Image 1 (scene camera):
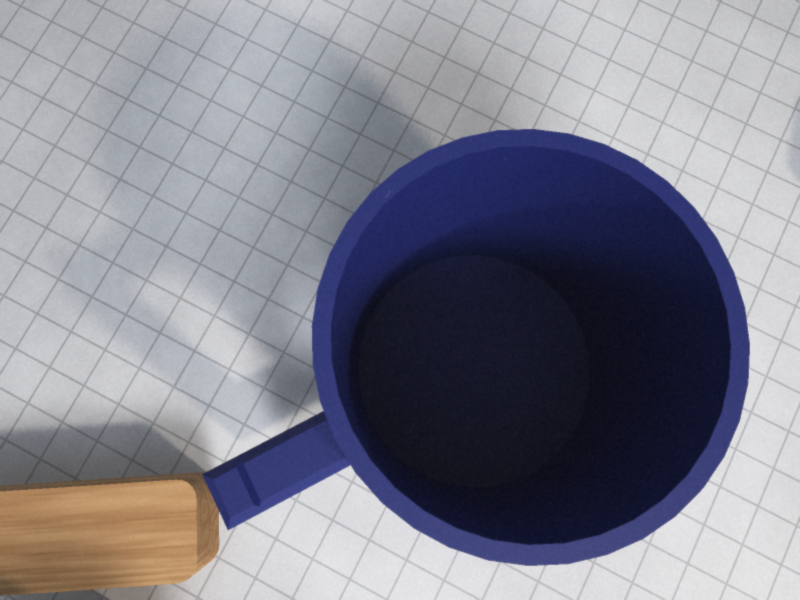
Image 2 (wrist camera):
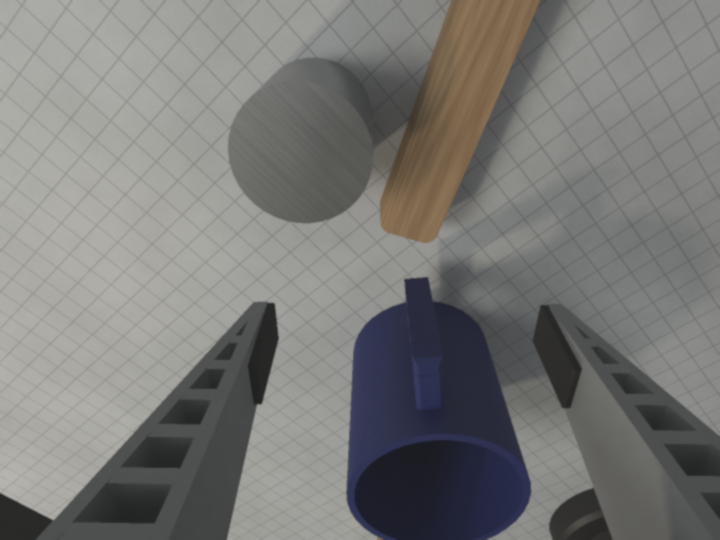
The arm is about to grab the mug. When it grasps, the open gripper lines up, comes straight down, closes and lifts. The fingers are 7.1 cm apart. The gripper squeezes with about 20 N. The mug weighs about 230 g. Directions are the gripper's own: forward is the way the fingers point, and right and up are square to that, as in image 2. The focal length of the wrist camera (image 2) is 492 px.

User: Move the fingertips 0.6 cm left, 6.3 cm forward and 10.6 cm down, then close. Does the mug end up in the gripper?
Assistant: Yes
